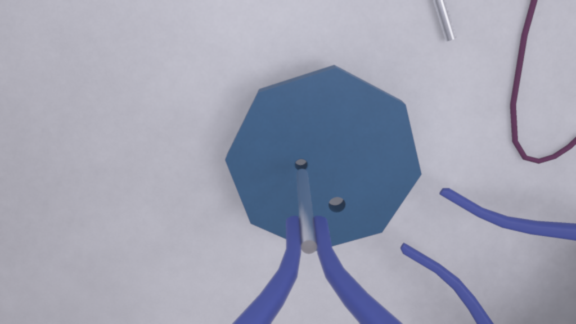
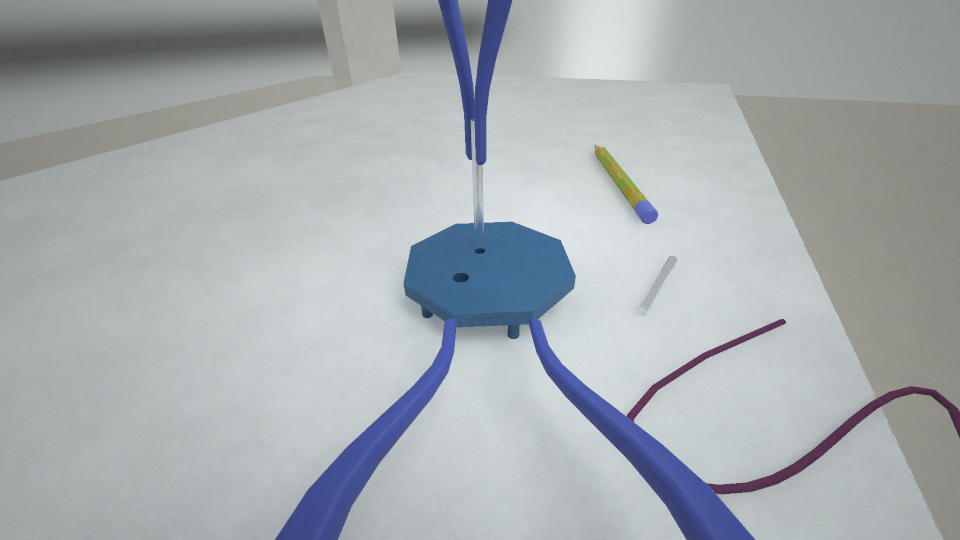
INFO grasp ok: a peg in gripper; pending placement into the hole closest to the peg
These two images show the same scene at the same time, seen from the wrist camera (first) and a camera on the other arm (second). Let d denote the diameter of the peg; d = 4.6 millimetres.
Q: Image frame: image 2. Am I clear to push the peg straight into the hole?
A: Yes. It's lined up and straight, so push it straight in.
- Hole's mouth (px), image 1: [301, 165]
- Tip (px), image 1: [302, 174]
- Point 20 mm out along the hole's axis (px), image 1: [303, 185]
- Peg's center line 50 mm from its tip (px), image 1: [308, 242]
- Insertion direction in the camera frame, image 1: [-0.01, -0.37, 0.93]
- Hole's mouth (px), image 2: [479, 250]
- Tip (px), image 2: [479, 234]
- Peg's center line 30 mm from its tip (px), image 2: [477, 173]
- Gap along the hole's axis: 9 mm
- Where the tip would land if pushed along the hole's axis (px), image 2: [479, 250]
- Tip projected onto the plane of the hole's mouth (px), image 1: [301, 165]
